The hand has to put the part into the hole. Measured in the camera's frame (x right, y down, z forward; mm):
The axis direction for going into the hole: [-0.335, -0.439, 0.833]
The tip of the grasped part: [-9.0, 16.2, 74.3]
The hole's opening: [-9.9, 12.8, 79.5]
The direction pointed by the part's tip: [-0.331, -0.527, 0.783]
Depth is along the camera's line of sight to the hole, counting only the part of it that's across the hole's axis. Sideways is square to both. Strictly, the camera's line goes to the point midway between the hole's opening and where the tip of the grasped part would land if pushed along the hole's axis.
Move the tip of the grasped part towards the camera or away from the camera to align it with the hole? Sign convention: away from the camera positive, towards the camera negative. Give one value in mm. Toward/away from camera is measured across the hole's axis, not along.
-0.2
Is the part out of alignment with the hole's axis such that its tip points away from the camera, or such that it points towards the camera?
Towards
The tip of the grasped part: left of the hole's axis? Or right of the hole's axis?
Left
